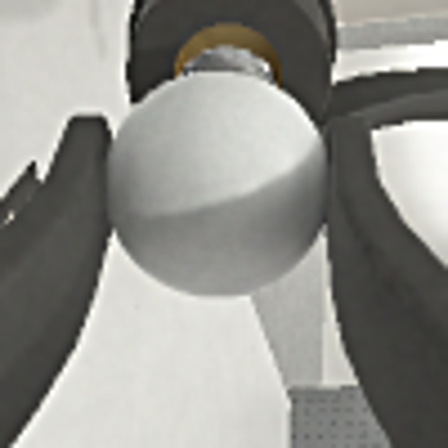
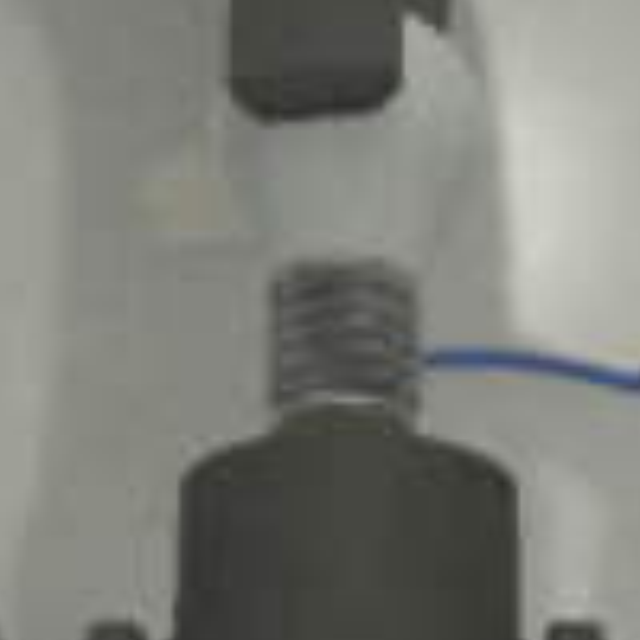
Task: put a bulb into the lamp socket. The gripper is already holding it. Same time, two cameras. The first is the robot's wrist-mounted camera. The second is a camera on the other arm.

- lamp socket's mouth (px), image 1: (228, 76)
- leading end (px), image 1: (226, 92)
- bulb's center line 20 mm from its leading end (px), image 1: (220, 150)
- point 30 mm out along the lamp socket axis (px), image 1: (219, 162)
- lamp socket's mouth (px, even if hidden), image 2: (349, 489)
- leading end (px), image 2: (343, 434)
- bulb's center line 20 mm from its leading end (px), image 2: (347, 230)
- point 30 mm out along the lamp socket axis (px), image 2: (353, 182)
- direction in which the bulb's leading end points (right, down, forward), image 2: [0.00, 0.97, -0.24]
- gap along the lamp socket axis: 5 mm
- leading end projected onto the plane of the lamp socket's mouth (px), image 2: (342, 490)
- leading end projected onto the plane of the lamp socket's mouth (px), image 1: (228, 80)
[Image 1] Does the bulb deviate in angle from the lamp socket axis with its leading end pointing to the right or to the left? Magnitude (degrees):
0°
